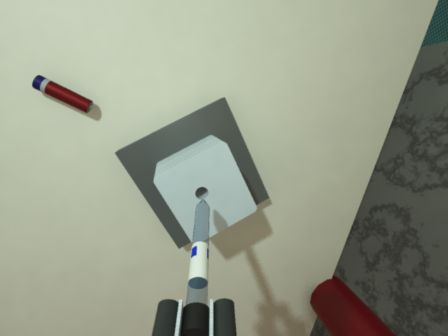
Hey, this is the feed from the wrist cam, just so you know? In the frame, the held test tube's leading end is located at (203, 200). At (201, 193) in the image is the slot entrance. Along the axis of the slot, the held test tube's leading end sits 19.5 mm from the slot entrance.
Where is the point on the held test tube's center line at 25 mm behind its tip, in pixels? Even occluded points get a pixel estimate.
(201, 220)
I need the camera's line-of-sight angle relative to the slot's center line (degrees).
22.4
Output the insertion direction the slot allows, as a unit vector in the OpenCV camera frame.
[-0.24, -0.25, 0.94]
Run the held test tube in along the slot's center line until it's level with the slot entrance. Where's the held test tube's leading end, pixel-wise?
(200, 192)
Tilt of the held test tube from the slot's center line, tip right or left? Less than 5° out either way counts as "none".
Right
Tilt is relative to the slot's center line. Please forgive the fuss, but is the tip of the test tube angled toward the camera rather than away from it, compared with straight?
Yes
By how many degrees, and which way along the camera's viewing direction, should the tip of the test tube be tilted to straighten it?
11.1° away from the camera
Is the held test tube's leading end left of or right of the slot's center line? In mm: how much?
1.4 mm left
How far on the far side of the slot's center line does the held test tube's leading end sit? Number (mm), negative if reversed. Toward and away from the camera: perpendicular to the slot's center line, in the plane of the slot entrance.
-1.3
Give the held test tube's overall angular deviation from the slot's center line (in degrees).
18.7
